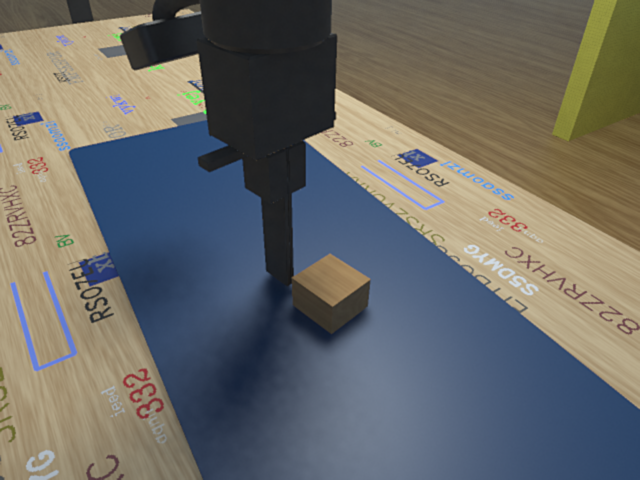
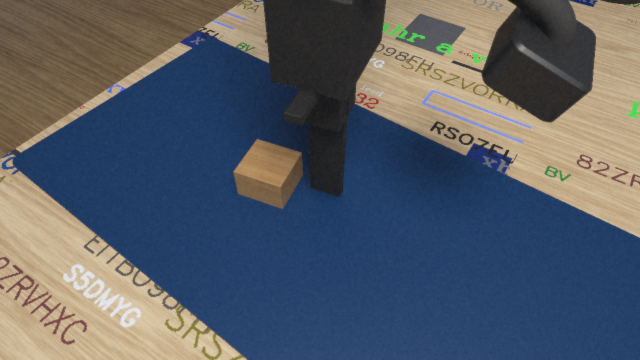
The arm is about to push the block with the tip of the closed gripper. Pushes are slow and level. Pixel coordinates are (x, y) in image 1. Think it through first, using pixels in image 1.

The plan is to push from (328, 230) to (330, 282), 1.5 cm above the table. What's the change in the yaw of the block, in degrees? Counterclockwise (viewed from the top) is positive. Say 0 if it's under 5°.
Center of mass: (330, 292)
The line of the push goes through the center of mass.
That leaves almost no lever to turn it.
Answer: 0
